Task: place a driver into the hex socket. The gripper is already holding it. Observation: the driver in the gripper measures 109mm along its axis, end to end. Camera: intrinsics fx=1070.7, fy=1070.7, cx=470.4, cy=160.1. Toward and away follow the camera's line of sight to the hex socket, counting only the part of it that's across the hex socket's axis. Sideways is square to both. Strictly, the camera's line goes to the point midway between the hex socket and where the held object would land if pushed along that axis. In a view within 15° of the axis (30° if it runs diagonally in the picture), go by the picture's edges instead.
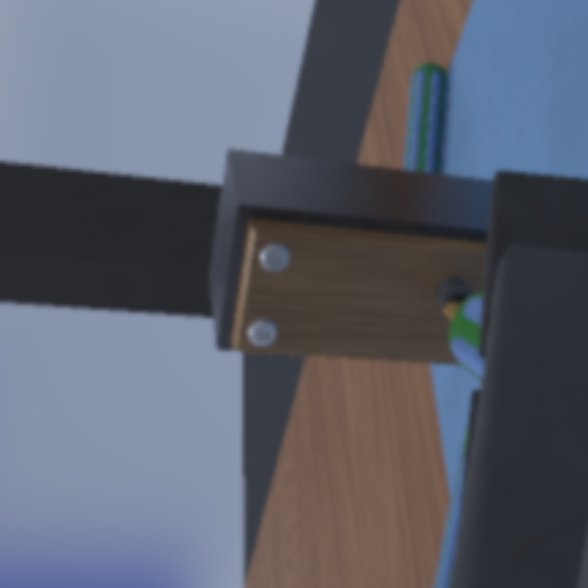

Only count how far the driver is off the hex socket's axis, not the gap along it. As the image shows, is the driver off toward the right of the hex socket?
No
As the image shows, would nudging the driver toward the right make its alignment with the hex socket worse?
No
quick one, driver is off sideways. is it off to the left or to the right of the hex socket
to the left
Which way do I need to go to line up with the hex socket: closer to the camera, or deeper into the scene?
Deeper into the scene.
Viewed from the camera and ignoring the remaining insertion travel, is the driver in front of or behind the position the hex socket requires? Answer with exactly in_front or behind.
in_front
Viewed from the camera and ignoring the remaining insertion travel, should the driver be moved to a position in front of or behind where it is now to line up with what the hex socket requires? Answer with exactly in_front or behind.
behind
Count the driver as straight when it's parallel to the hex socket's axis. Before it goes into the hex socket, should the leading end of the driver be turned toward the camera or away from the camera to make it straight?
toward
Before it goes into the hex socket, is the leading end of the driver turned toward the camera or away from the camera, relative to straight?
away
